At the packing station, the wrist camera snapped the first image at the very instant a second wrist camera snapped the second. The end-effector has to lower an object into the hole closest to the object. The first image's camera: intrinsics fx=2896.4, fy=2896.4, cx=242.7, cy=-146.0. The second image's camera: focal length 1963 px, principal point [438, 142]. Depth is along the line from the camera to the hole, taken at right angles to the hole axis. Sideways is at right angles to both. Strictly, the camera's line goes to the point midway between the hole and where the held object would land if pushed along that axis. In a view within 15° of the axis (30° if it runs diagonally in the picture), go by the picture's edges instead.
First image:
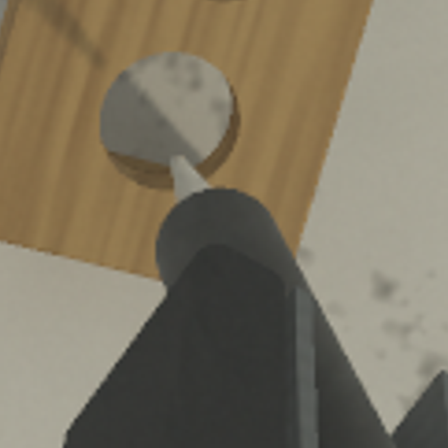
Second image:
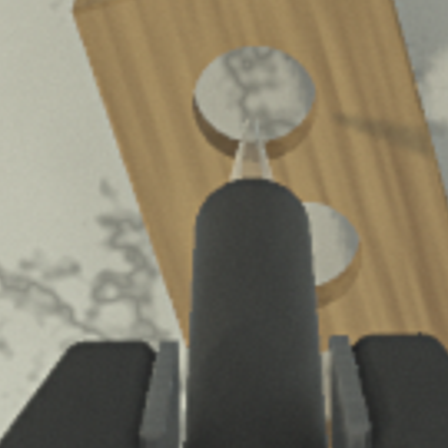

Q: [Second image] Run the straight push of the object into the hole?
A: Yes. It's lined up and straight, so push it straight in.
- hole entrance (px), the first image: [169, 121]
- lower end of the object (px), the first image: [178, 161]
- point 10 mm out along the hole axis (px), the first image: [184, 149]
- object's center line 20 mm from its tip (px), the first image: [208, 228]
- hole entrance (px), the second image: [255, 104]
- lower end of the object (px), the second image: [250, 122]
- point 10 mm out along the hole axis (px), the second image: [256, 142]
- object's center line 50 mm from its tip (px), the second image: [254, 369]
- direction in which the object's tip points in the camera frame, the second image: [-0.09, -0.37, 0.92]
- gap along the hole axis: 8 mm
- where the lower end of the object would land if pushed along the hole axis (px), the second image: [250, 91]
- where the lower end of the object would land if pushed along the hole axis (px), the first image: [166, 137]
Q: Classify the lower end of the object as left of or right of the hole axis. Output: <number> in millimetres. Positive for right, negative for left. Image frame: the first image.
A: -1
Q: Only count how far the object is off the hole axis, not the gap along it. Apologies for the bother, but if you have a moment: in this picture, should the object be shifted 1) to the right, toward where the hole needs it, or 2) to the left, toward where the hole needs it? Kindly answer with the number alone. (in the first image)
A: 1
